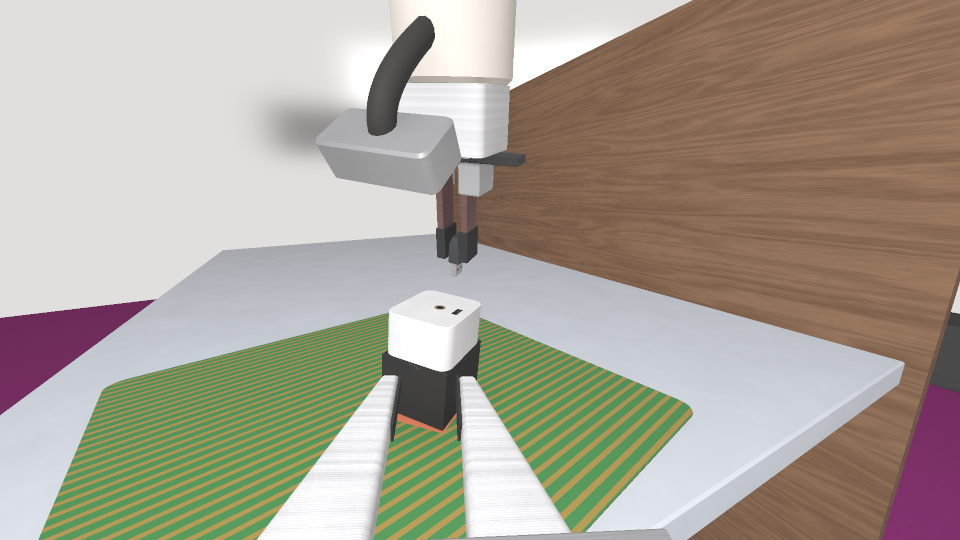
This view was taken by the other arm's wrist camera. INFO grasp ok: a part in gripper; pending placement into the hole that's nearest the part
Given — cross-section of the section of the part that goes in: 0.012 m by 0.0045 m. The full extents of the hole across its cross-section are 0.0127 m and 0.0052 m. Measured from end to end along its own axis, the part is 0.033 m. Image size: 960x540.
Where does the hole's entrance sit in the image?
[457, 311]
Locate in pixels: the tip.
[456, 273]
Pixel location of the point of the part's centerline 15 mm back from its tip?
[457, 257]
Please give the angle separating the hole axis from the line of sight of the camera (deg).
67
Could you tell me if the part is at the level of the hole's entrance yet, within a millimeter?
No
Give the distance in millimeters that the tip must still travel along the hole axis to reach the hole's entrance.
33 mm
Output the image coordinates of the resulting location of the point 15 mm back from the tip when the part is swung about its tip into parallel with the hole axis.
[457, 255]
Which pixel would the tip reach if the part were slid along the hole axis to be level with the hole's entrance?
[453, 311]
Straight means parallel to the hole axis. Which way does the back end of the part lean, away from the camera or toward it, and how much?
Toward the camera, 12 degrees.
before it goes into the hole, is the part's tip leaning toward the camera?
no
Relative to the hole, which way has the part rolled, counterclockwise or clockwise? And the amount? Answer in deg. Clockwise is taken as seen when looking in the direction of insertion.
Unclear from this view: probably between 21° clockwise and 11° counterclockwise. I'd look again from closer, or from another side.
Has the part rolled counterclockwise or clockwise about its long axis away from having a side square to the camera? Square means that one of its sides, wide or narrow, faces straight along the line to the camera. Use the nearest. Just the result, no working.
Clockwise
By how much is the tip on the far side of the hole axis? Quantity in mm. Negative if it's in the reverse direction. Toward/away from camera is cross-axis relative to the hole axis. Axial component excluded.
0
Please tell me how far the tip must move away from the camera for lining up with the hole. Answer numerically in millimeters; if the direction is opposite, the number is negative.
0
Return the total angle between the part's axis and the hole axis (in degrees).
12
